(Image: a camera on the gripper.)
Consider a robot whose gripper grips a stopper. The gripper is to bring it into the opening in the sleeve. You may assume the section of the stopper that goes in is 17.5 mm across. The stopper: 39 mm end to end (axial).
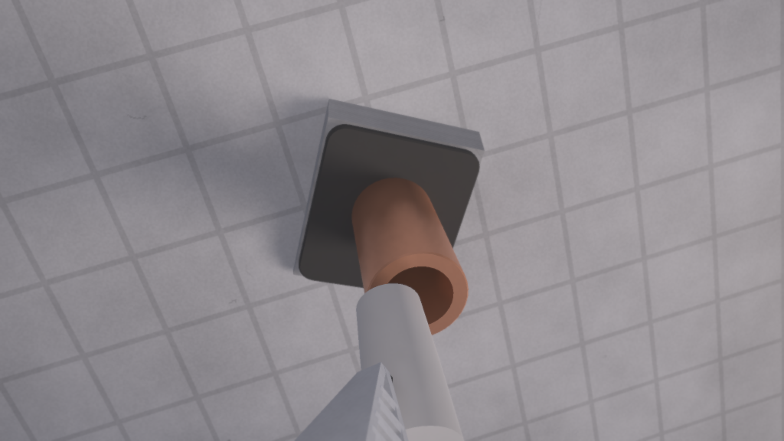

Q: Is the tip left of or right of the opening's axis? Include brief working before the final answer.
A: Tip at [388, 306], opening at [418, 297]
Gap along the axis ≈ 5.3 mm
Pushed straight in, it lands at [385, 294]
Its miss has a component of 30.7 px left
Scale that way ≈ 3.99 px/mm
Offset = 30.7 / 3.99 = 7.7 mm
=> left
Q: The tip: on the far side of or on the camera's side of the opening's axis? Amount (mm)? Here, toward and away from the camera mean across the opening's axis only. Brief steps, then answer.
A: Tip at [388, 306], opening at [418, 297]
Gap along the axis ≈ 5.3 mm
Pushed straight in, it lands at [385, 294]
Its miss has a component of 11.1 px towards the camera
Scale that way ≈ 3.31 px/mm
Offset = 11.1 / 3.31 = 3.4 mm
=> 3.4 mm to the camera's side
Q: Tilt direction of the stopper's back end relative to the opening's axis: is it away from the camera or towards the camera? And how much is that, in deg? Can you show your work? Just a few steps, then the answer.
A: If it were straight, the stopper would be seen about 35° from end-on
It's seen about 47° from end-on
Its back end leans 47 - 35 = 12° away from the camera, so its tip points towards the camera
=> 12° away
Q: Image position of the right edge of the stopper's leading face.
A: [419, 299]
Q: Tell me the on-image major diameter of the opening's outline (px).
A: 72
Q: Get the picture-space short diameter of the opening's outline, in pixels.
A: 59
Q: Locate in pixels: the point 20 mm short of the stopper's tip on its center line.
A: [401, 374]
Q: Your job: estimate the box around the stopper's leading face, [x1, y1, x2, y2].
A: [356, 283, 419, 328]
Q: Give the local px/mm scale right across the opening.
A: 4.0
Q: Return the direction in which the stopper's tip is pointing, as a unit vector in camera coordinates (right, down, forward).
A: [-0.15, -0.62, 0.77]
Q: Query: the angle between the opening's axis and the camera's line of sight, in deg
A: 35
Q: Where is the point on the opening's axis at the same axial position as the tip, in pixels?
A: [421, 309]
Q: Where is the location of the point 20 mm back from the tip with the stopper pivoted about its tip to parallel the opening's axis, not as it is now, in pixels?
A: [400, 360]
